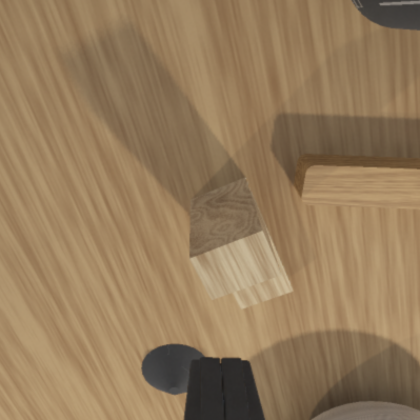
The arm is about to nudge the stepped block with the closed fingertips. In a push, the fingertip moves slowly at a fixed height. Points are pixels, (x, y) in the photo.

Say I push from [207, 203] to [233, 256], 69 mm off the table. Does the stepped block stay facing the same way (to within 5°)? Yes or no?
Yes
